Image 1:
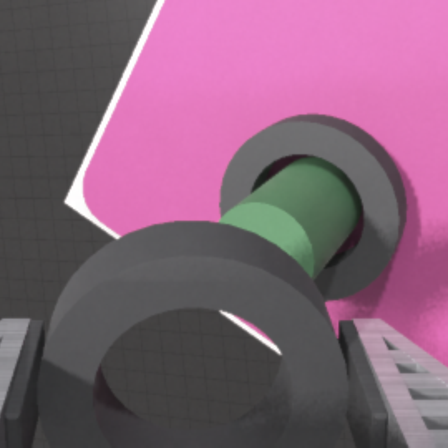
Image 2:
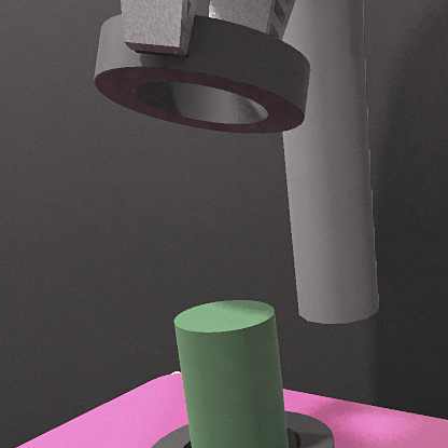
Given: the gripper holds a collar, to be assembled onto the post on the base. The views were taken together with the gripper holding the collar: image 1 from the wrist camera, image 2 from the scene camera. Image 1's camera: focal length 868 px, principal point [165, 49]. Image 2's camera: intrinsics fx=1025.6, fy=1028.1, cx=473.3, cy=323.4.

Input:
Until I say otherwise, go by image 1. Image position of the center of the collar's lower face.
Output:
[190, 350]
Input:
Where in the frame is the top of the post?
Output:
[260, 255]
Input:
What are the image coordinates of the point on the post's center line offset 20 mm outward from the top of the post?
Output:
[228, 288]
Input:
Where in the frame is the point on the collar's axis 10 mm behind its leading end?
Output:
[192, 389]
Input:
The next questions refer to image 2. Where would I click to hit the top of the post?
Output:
[224, 315]
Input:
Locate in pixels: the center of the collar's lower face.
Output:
[201, 104]
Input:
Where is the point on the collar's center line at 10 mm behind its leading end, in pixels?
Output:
[207, 61]
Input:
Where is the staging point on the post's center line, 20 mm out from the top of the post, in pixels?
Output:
[214, 233]
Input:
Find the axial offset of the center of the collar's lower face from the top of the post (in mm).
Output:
49 mm
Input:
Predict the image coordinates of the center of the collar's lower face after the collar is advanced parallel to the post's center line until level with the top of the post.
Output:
[226, 309]
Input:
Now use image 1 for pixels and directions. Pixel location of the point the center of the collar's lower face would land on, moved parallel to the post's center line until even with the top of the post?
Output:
[280, 255]
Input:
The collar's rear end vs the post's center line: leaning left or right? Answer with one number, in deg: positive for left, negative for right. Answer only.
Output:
-24
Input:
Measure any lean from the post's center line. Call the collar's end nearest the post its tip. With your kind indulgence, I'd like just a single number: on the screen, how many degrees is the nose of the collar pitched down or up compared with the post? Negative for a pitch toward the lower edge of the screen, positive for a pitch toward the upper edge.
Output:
+8°
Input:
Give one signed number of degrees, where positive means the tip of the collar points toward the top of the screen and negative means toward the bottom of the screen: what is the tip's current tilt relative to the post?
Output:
8
